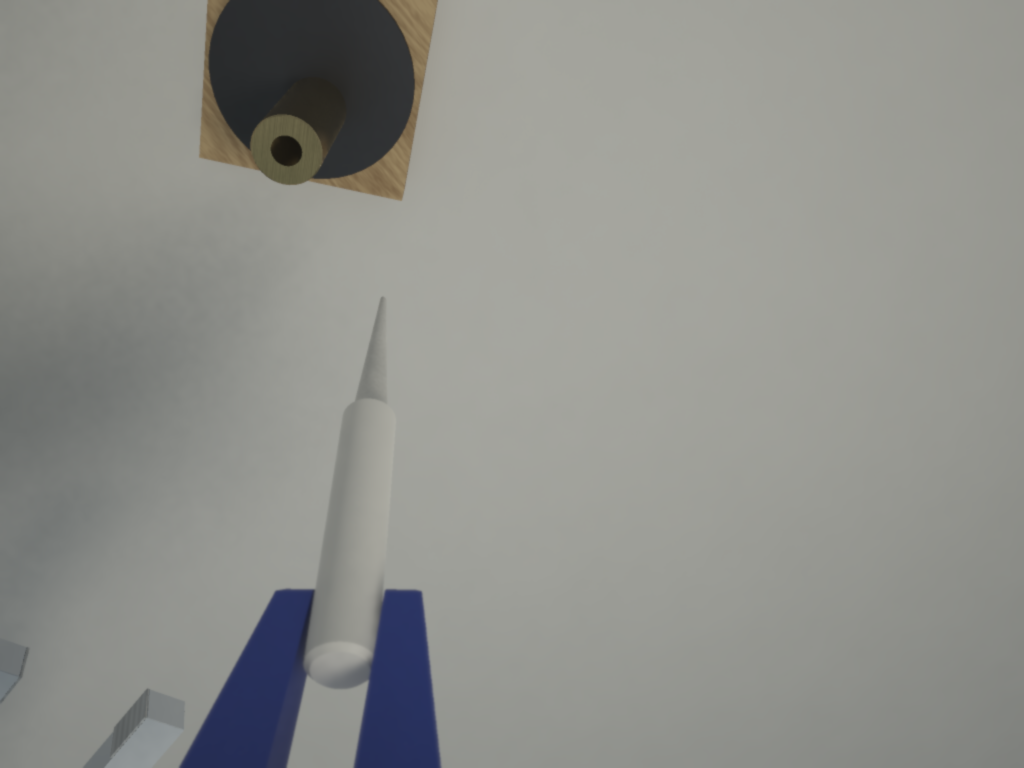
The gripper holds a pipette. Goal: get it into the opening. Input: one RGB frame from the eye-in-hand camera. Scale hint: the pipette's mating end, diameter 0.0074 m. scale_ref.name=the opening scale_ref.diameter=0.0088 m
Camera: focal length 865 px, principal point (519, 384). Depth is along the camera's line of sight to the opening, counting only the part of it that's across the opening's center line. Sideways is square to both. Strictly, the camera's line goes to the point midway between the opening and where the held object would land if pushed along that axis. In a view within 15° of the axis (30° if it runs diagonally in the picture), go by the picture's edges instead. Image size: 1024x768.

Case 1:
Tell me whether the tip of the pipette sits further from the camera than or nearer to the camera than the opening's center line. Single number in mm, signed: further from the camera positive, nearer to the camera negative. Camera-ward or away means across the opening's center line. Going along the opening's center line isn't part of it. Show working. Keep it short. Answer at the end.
Tip at (383, 299), opening at (286, 150)
Gap along the axis ≈ 45.0 mm
Pushed straight in, it lands at (397, 234)
Its miss has a component of 29.7 px further from the camera
Scale that way ≈ 3.27 px/mm
Offset = 29.7 / 3.27 = 9.1 mm
Final answer: 9.1

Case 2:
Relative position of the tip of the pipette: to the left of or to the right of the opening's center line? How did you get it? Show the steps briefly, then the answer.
Tip at (383, 299), opening at (286, 150)
Gap along the axis ≈ 45.0 mm
Pushed straight in, it lands at (397, 234)
Its miss has a component of 135.2 px to the right
Scale that way ≈ 3.59 px/mm
Offset = 135.2 / 3.59 = 37.7 mm
Final answer: right

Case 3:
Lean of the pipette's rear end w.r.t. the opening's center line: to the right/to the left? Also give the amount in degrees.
4° right

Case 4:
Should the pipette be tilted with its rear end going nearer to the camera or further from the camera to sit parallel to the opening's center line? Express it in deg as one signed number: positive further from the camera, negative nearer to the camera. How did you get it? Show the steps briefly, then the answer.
Tip at (383, 299)
50 mm back along its center line: (369, 420)
If it were straight, that would be at (359, 404)
The difference has a component of 12.2 px further from the camera
At about 4.16 px/mm, that's 12.2 / 4.16 = 2.9 mm
Its rear end leans asin(2.9 / 50) = 3° that way, so its tip points nearer to the camera
Final answer: -3

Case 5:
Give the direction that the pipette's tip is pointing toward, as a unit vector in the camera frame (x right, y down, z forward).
[-0.07, -0.58, 0.81]

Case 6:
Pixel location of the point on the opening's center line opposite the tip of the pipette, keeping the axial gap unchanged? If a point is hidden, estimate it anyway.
(249, 203)
